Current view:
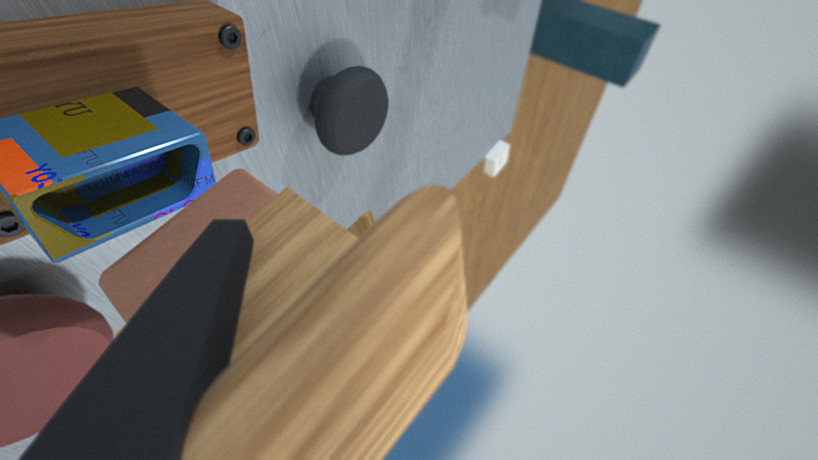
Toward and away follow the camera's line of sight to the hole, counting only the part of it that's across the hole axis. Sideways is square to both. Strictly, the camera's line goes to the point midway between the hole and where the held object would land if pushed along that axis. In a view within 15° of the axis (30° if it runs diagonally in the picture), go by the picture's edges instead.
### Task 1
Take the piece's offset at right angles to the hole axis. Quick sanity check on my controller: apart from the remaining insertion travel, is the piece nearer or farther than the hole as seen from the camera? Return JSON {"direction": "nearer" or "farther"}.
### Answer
{"direction": "nearer"}
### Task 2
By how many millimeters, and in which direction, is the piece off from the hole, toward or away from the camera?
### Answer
6.4 mm toward the camera
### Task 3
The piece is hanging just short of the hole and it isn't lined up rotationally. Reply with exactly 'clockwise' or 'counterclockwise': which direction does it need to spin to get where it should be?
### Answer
clockwise
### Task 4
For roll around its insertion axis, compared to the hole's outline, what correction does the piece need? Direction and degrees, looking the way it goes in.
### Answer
Clockwise 20.3°
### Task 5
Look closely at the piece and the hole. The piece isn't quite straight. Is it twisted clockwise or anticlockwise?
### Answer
anticlockwise
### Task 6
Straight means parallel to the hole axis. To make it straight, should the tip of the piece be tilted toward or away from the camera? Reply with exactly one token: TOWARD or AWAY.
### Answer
TOWARD
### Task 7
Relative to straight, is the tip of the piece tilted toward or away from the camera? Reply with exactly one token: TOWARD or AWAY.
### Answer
AWAY
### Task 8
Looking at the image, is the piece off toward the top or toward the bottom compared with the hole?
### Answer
It's off toward the top of the image.
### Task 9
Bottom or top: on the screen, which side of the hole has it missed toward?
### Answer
top
